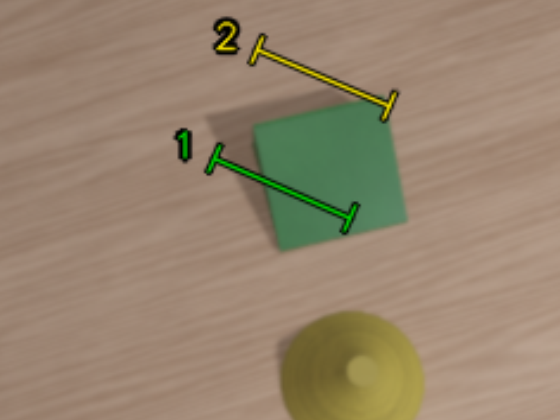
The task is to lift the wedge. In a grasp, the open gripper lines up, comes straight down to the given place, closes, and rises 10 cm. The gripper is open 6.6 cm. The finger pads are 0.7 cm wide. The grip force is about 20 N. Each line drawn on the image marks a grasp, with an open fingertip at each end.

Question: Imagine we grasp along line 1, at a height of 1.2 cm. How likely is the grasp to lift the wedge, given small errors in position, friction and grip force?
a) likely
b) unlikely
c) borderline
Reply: b
